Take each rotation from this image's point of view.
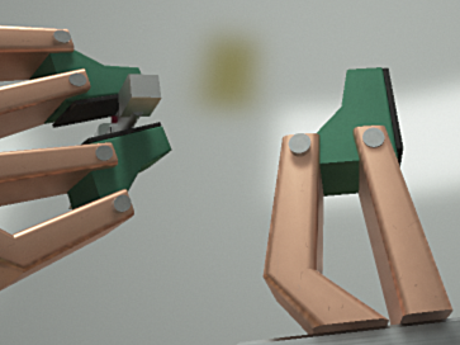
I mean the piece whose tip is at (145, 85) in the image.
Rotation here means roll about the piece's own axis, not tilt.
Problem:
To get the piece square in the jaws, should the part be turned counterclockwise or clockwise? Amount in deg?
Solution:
16° counterclockwise
